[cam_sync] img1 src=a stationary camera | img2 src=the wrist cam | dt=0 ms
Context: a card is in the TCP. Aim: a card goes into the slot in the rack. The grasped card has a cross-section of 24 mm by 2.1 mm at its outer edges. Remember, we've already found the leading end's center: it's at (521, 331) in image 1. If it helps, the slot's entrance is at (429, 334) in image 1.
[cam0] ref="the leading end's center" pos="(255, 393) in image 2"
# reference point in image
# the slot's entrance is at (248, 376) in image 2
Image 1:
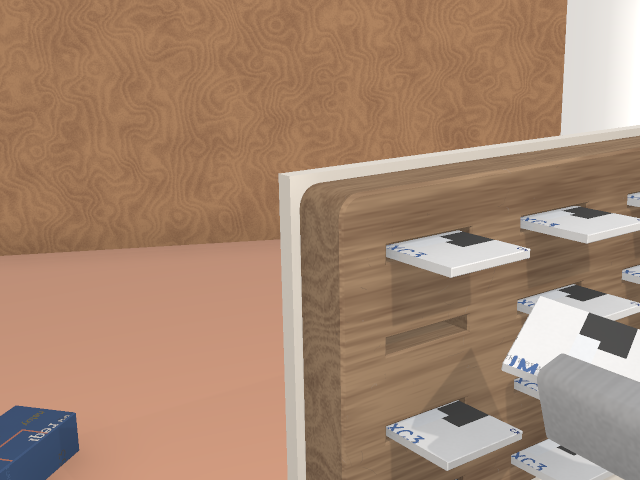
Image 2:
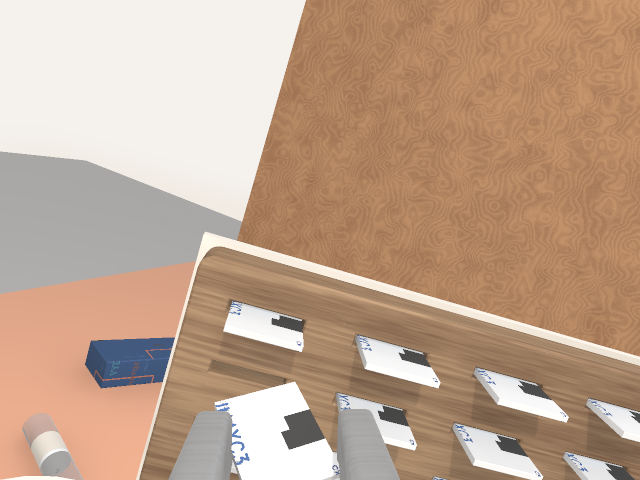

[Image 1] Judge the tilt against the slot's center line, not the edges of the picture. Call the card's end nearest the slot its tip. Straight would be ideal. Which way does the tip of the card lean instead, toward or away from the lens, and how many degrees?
Toward the lens, 29°
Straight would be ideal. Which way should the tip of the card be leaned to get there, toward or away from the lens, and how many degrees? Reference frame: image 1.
Away from the lens, 29°
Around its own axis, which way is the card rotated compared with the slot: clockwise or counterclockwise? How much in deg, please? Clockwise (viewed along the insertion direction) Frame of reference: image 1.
counterclockwise, 16 degrees
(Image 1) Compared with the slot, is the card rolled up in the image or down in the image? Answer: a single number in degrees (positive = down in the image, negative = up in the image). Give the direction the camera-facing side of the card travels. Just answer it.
16
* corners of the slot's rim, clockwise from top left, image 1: (387, 339), (468, 315), (468, 330), (387, 355)
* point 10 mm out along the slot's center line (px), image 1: (459, 347)
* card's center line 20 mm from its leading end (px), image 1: (615, 365)
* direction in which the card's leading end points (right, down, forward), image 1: [-0.87, -0.30, 0.39]
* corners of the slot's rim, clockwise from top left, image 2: (212, 360), (286, 380), (283, 390), (208, 371)
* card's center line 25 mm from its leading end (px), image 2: (287, 466)
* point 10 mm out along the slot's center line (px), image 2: (245, 390)
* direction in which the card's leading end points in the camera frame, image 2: [-0.41, -0.50, 0.76]
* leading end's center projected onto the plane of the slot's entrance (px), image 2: (260, 355)
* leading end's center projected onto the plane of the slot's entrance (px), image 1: (436, 300)
